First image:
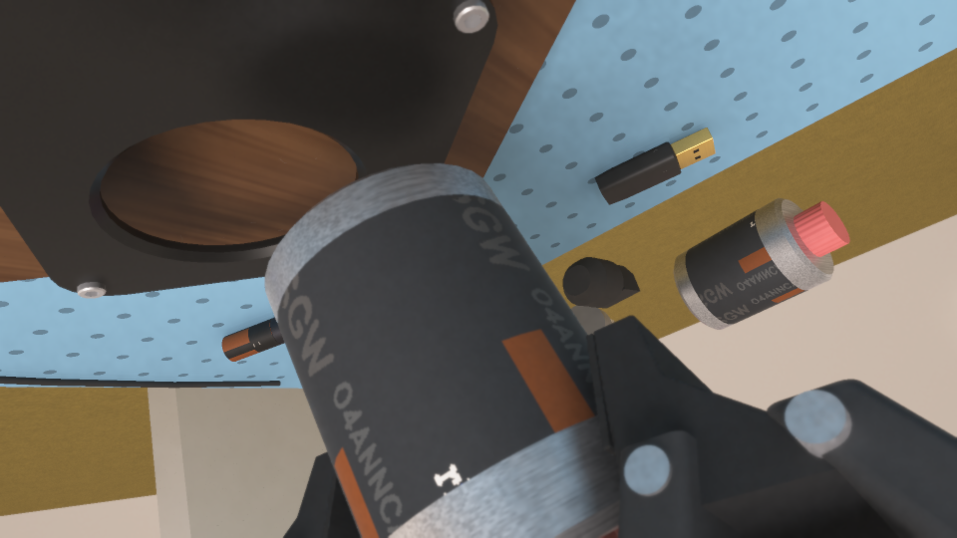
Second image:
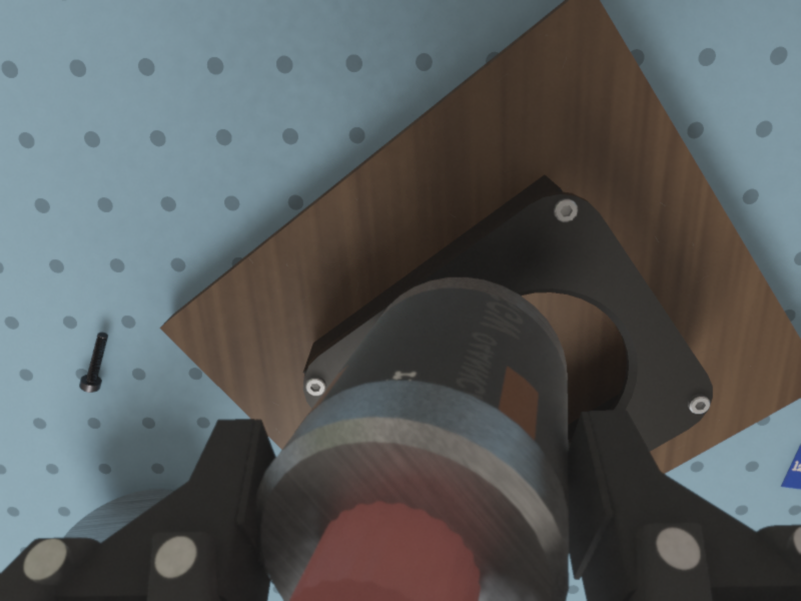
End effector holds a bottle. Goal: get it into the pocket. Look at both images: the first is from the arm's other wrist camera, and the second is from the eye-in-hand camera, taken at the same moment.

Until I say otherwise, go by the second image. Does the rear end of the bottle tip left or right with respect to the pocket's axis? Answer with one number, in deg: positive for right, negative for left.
-12
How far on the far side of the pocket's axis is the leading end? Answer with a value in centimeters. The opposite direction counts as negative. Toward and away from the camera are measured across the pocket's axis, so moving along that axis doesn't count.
-1.69
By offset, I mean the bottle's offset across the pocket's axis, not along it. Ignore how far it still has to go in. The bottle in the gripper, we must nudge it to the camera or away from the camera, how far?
Away from the camera, 16.9 mm.
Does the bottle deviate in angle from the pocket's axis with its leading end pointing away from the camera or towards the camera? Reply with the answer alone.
away
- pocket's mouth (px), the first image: (240, 202)
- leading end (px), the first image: (382, 244)
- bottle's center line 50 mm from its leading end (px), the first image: (528, 523)
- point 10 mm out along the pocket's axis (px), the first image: (248, 251)
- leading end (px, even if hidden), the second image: (464, 368)
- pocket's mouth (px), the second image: (540, 378)
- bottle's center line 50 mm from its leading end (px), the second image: (409, 535)
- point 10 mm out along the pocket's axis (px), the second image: (549, 400)
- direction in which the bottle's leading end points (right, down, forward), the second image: [0.24, -0.35, 0.91]
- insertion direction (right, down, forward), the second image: [0.02, -0.37, 0.93]
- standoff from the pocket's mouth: 1.61 cm
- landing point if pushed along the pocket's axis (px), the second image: (459, 335)
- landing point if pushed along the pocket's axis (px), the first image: (362, 166)
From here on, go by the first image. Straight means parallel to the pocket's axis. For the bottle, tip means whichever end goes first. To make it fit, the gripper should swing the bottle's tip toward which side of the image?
Right
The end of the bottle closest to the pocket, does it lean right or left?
It leans left.
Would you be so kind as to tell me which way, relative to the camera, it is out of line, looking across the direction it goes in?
Toward the camera
